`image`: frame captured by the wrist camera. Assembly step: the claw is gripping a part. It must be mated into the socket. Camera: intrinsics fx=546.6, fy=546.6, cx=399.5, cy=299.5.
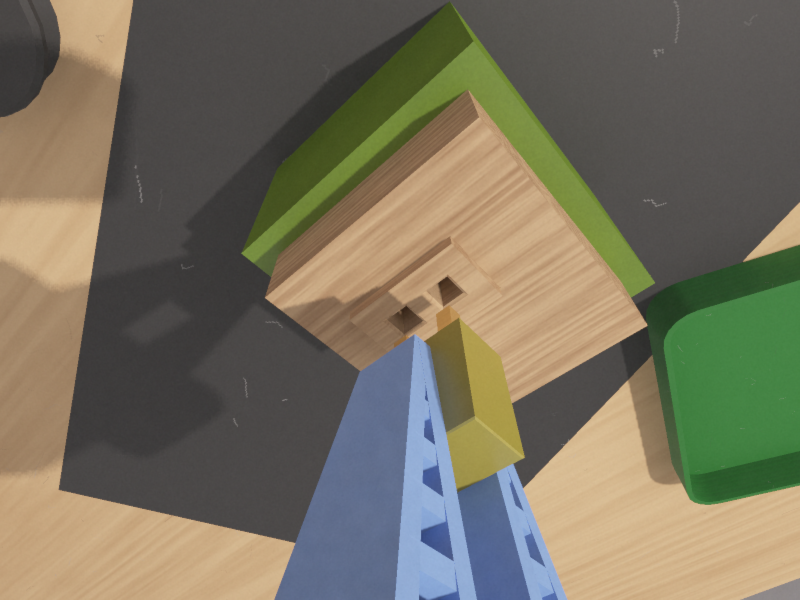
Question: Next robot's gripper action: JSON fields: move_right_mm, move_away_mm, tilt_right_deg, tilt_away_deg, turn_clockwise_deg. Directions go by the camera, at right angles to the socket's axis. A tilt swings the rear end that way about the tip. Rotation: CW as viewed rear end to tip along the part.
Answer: {"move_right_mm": 0.1, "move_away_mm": 0.5, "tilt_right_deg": 0, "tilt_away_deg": 0, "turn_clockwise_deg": 0}

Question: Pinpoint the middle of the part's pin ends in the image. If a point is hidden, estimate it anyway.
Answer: (426, 329)

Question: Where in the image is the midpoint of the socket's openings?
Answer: (424, 308)

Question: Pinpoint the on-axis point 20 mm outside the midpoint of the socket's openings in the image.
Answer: (429, 368)

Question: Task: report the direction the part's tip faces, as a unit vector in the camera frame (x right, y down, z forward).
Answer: [-0.01, -0.59, 0.81]

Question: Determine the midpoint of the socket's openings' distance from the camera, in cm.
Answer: 12.5 cm

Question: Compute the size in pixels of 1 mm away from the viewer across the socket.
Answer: 3.5

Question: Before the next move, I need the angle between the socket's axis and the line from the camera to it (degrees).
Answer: 37°

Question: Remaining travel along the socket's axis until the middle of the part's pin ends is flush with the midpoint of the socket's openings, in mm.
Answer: 8 mm

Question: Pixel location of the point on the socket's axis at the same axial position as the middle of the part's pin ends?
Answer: (426, 331)

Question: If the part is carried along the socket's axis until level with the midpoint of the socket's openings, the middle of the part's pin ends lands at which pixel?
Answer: (424, 306)
